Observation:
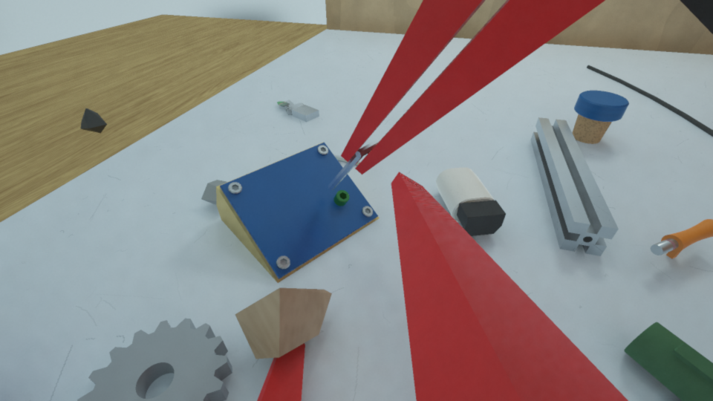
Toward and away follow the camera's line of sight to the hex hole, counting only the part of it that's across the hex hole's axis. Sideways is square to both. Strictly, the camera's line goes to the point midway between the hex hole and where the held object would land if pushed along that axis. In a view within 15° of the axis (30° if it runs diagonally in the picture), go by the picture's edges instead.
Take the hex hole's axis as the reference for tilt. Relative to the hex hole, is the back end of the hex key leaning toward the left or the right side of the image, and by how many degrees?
Toward the right side, 5 degrees
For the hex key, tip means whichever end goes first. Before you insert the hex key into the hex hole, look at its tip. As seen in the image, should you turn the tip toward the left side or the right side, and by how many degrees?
The right side, 5 degrees
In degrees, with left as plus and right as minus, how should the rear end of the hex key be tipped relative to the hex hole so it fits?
+5°
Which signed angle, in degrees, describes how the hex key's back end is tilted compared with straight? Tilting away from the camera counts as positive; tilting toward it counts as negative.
-2°
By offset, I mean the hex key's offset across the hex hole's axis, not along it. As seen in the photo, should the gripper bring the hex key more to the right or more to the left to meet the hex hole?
It should bring it more to the right.
